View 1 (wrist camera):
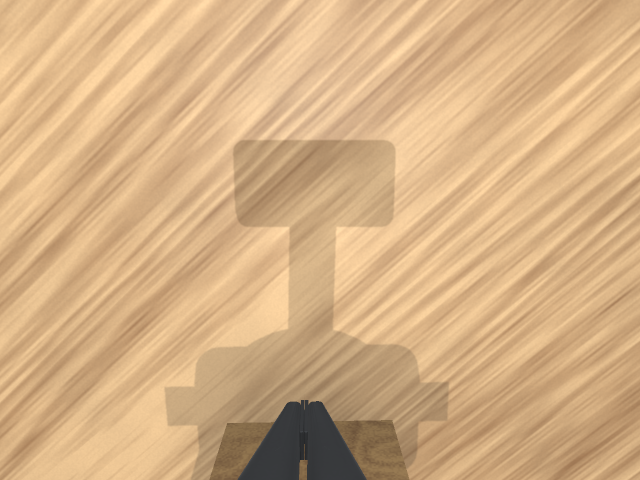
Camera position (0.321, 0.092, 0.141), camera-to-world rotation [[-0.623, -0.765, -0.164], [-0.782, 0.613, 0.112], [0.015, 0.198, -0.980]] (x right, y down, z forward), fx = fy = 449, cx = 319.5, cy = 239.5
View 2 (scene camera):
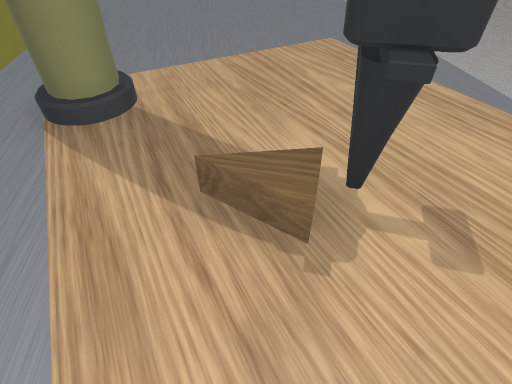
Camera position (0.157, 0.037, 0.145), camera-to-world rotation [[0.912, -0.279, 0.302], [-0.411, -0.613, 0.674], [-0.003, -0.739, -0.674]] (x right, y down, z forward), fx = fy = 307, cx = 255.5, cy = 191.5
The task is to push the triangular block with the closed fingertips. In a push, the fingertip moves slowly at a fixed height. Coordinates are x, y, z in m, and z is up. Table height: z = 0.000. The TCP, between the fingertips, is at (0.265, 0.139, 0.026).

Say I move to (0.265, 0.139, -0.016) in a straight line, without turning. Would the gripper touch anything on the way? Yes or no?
Yes
